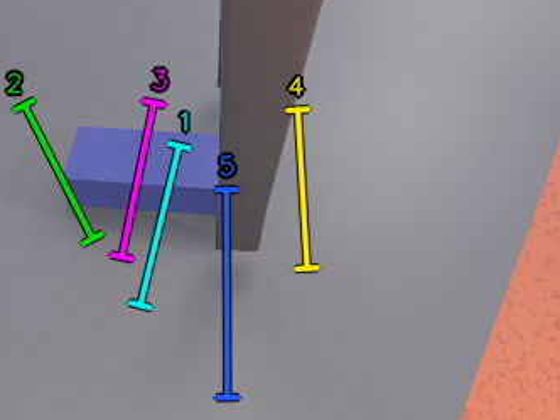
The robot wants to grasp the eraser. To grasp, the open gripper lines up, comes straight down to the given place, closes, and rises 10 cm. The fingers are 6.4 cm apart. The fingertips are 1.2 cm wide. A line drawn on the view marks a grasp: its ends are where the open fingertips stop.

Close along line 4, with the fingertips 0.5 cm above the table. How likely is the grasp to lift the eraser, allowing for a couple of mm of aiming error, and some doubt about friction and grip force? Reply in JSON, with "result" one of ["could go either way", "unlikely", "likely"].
{"result": "unlikely"}
